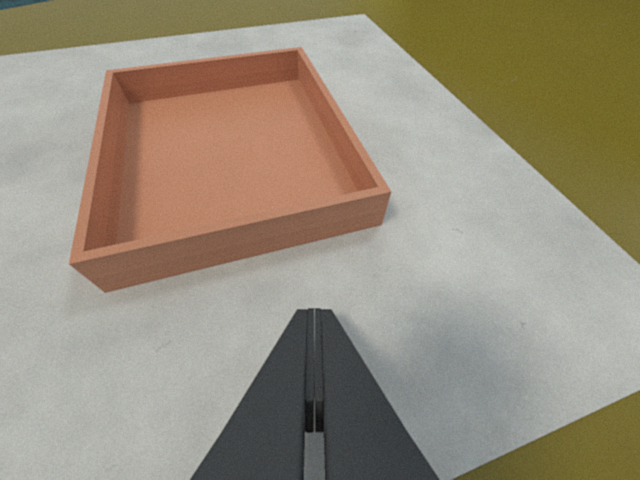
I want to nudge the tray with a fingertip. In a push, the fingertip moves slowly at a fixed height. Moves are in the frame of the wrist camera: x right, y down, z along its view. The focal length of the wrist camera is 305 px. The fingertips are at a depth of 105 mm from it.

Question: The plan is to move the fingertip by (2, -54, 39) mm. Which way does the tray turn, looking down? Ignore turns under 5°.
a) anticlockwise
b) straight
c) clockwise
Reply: a

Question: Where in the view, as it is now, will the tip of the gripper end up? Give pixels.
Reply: (319, 183)

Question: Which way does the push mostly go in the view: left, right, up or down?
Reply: up

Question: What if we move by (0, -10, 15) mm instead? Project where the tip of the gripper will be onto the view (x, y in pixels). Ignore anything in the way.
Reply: (315, 285)

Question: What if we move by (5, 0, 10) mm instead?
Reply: (328, 313)
